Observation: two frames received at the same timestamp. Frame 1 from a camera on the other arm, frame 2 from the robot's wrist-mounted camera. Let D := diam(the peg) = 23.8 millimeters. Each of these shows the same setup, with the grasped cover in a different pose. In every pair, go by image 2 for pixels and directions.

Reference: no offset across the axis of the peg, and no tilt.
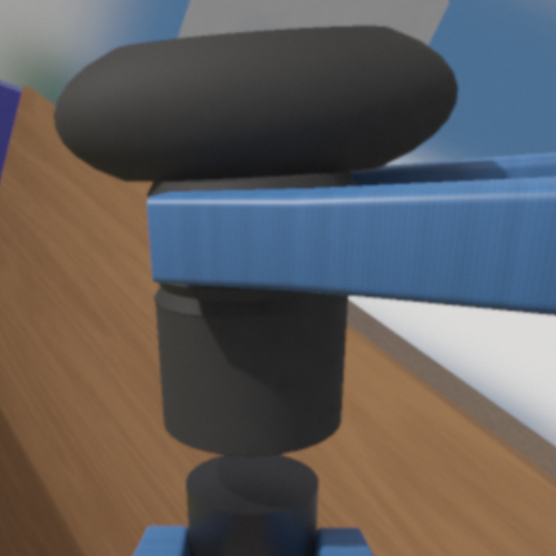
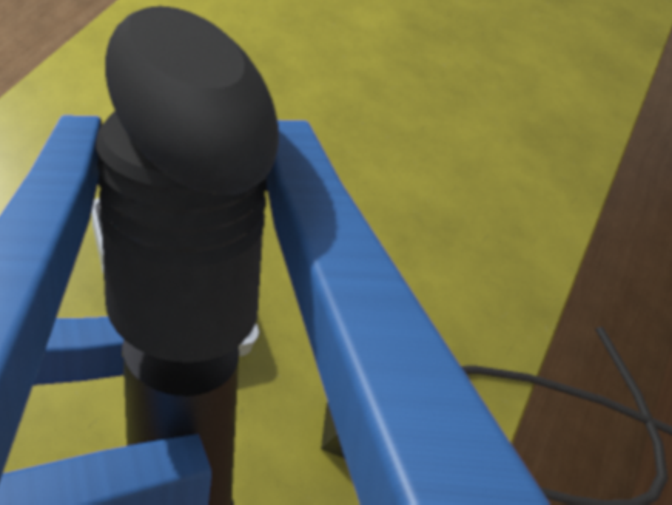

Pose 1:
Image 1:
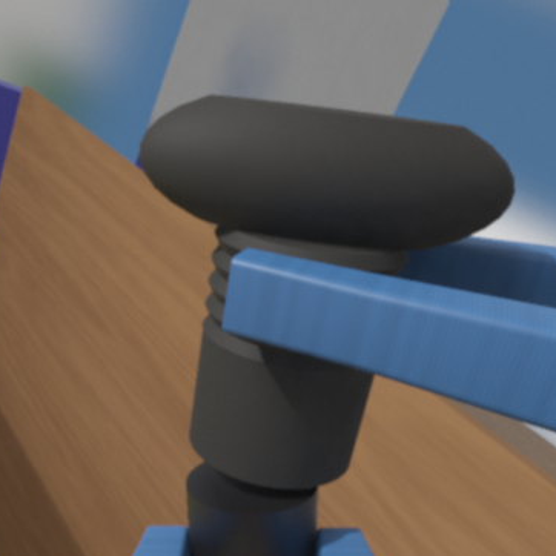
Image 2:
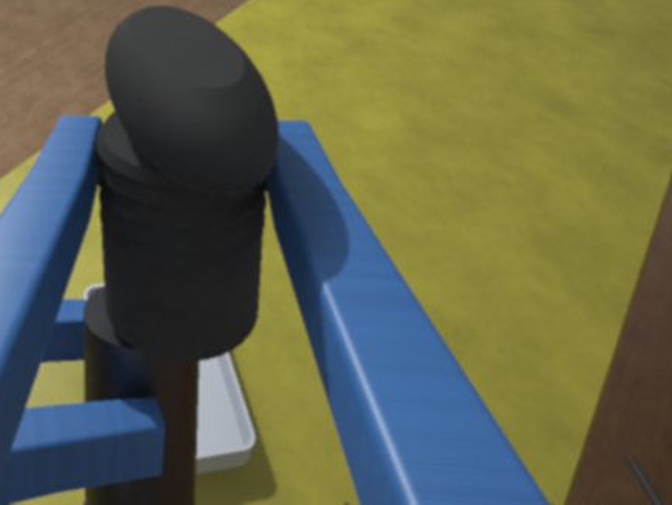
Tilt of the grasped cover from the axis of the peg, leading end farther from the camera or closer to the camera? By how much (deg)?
farther, 10 degrees
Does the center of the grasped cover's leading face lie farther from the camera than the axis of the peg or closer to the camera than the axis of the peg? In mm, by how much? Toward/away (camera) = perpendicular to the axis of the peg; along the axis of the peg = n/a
closer, 1 mm
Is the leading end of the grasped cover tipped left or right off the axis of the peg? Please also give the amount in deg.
right, 1 degree
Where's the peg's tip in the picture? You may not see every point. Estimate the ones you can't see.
[141, 311]
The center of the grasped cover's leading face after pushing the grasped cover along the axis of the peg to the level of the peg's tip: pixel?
[180, 317]

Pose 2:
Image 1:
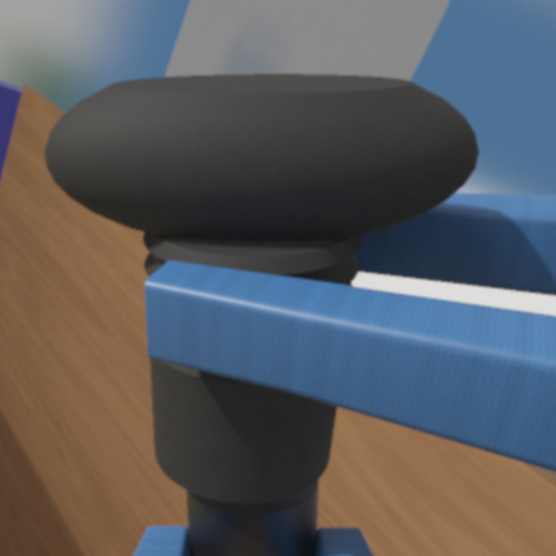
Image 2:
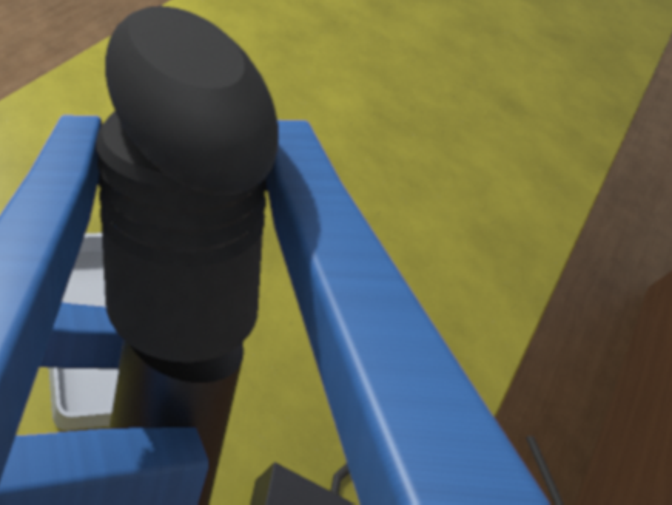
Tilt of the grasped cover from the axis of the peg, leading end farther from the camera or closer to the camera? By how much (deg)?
farther, 7 degrees
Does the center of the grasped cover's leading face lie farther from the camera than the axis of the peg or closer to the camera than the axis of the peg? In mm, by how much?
farther, 1 mm
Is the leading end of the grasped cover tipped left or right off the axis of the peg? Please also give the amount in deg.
right, 8 degrees
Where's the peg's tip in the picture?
[184, 336]
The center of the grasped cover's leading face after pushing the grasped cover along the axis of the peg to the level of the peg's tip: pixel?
[175, 330]
